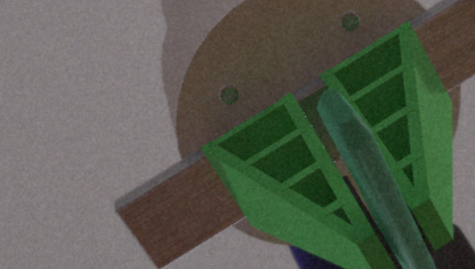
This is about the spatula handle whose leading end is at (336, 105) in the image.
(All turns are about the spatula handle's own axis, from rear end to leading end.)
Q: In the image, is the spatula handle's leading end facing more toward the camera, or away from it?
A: Toward
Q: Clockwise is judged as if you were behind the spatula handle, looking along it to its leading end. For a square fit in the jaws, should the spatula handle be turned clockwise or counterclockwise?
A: Counterclockwise
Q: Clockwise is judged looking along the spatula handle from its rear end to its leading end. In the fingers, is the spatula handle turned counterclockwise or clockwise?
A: Clockwise
